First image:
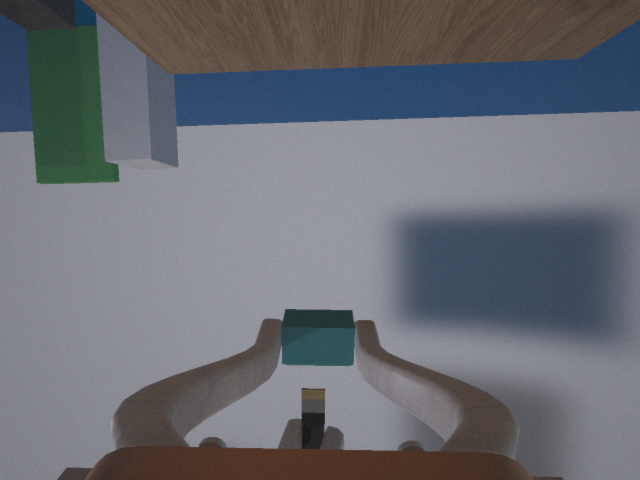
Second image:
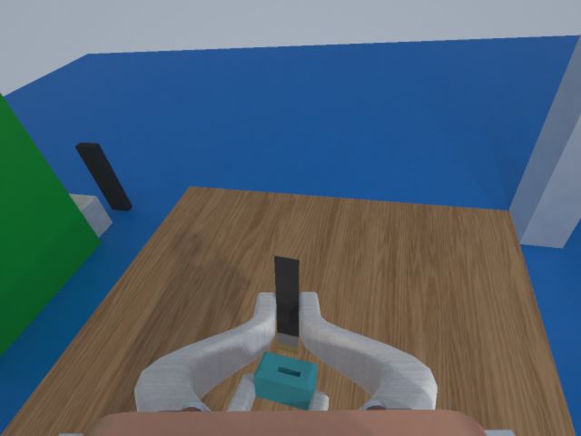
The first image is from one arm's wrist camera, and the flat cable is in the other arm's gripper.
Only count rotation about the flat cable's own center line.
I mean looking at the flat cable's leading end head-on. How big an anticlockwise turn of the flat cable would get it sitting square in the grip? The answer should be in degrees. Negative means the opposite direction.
-16
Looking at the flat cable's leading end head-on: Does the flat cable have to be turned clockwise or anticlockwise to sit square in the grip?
clockwise
